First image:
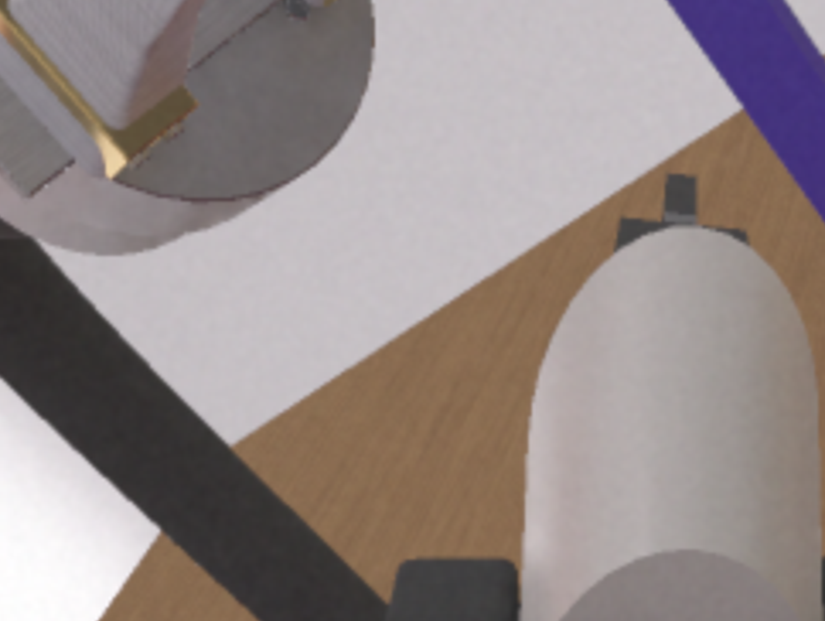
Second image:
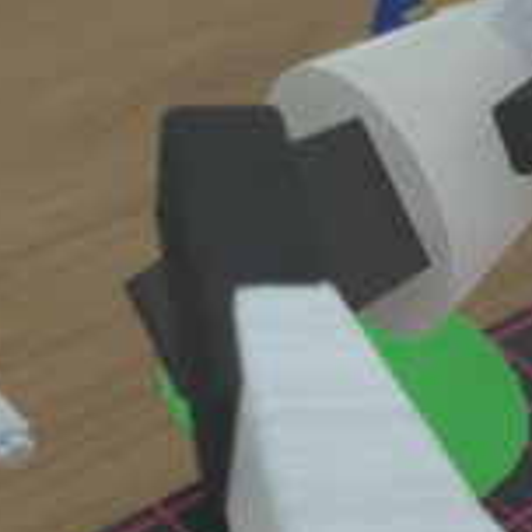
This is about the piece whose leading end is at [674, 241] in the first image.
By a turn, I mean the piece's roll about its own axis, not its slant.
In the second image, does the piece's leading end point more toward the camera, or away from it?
toward

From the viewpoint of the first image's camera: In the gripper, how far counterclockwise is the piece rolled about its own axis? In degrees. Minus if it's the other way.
-7
